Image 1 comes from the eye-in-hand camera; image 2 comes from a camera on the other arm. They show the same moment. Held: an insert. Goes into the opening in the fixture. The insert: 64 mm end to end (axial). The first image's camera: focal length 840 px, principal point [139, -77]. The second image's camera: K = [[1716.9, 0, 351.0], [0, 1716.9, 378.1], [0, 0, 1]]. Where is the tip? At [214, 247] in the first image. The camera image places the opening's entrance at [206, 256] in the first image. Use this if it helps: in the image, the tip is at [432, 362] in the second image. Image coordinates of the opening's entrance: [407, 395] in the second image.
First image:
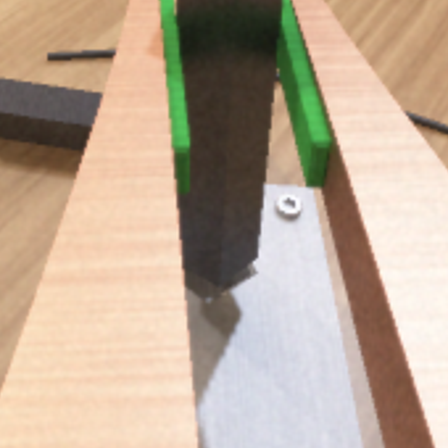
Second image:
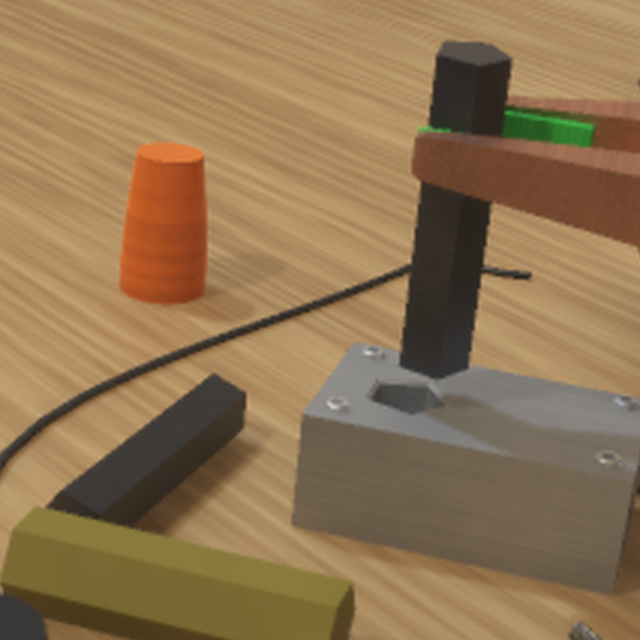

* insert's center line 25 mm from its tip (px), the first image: [219, 144]
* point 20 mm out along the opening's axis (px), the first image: [219, 179]
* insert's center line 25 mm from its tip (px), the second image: [447, 247]
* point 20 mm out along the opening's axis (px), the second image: [419, 302]
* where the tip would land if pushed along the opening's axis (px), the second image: [427, 398]
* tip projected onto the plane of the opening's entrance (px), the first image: [209, 276]

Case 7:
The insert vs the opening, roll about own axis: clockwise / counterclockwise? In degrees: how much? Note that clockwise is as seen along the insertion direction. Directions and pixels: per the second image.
3° counterclockwise

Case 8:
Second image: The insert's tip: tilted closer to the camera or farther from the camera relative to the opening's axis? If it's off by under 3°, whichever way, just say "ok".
farther

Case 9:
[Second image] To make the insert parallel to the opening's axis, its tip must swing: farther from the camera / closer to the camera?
closer

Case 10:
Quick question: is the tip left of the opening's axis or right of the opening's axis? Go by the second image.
right

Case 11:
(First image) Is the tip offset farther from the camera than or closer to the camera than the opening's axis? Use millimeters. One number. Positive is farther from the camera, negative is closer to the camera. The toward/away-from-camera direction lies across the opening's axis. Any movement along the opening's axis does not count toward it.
-3.9

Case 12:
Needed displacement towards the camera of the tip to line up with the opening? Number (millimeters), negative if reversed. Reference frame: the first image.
-3.9

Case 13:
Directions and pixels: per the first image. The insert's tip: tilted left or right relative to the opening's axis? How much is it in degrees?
4° right

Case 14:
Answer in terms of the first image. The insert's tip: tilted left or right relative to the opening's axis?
right
